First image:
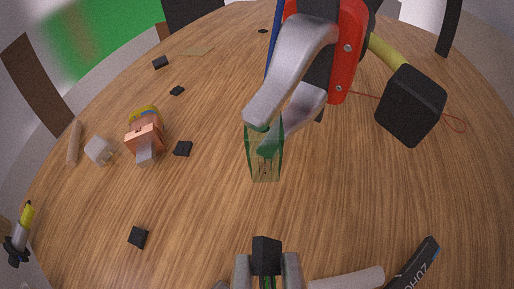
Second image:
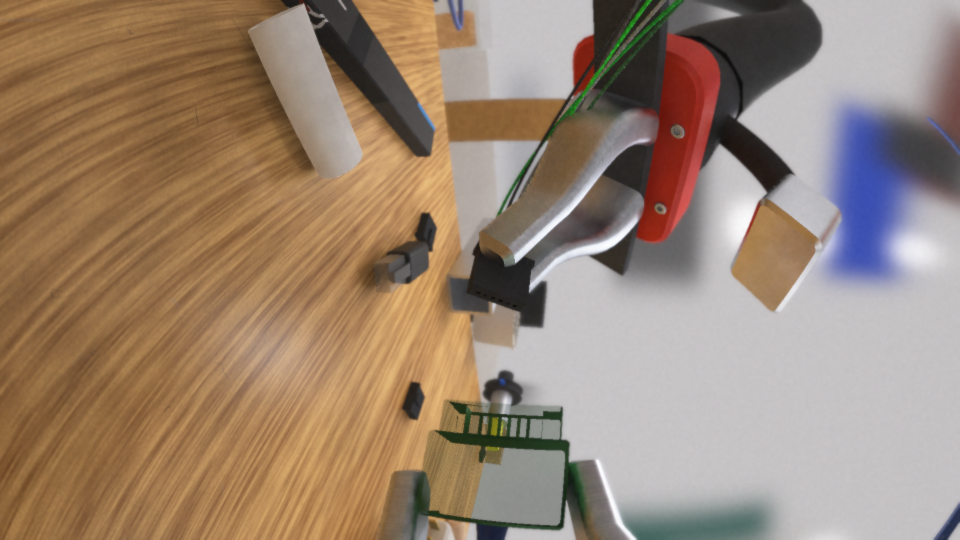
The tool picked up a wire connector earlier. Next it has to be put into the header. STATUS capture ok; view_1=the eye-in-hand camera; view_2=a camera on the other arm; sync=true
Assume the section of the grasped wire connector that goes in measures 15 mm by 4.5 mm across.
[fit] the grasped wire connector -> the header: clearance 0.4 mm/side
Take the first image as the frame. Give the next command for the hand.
Swing the wire connector's tail end 2.6 degrees right, pivoting on its leading end. Twist it 30.9 degrees clockwise, as seen from its tail end. Move the wire connector 4.8 mm closer to the camera. Then slide it straight in.

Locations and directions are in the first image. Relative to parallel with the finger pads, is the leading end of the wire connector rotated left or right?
Right

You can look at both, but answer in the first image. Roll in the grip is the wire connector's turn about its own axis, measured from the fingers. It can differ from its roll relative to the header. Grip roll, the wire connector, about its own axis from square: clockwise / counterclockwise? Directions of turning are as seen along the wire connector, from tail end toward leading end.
Counterclockwise
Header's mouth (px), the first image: [265, 171]
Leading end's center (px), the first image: [268, 239]
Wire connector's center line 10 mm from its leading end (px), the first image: [267, 263]
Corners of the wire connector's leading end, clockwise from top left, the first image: [252, 236], [262, 235], [282, 240], [272, 241]
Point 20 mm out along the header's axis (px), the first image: [267, 216]
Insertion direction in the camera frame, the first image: [-0.02, -0.81, 0.59]
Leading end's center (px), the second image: [496, 299]
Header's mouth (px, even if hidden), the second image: [505, 411]
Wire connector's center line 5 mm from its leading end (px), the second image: [499, 283]
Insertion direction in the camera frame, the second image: [-0.12, 0.80, -0.59]
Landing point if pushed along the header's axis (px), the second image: [483, 409]
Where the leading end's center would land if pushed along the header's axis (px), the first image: [265, 176]
